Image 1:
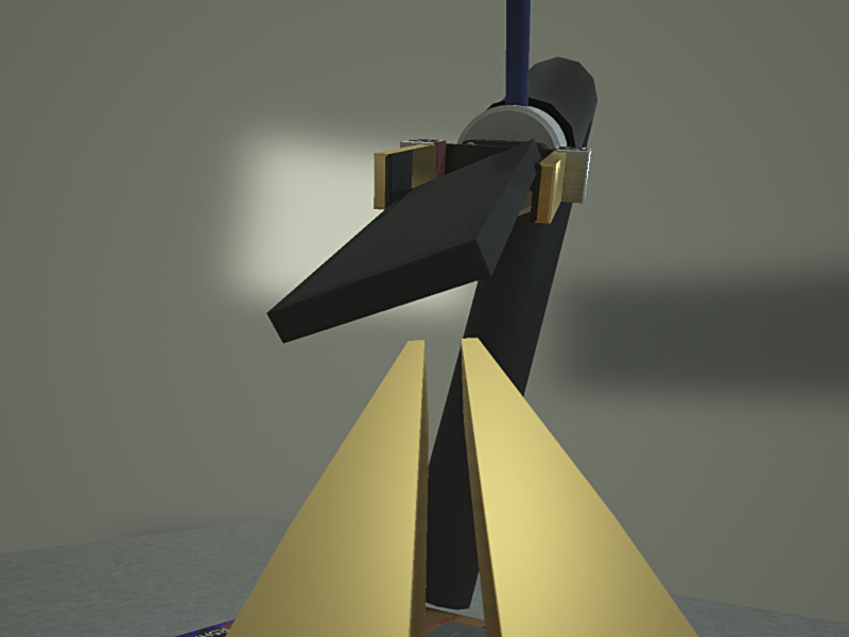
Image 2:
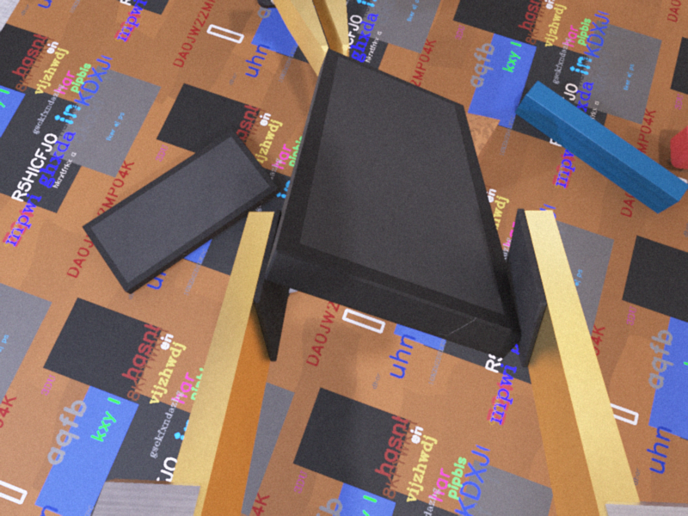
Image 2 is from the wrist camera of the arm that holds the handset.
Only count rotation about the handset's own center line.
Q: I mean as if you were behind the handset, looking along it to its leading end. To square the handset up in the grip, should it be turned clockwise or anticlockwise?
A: anticlockwise

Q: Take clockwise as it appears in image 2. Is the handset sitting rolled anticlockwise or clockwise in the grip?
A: clockwise

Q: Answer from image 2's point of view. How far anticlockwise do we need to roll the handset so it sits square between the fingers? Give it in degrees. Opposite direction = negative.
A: 24.9

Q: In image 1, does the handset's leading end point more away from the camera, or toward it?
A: toward

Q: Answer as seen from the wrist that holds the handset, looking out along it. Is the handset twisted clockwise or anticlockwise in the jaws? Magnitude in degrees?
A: clockwise, 24.9°
